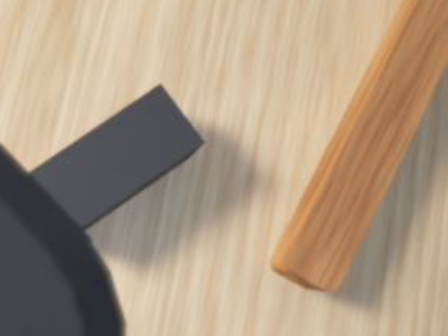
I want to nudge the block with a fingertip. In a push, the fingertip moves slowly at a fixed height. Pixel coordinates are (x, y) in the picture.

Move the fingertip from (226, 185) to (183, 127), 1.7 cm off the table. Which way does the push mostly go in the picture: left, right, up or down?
up

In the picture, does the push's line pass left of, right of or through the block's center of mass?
Right of it

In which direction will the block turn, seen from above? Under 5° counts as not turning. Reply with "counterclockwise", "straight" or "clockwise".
counterclockwise
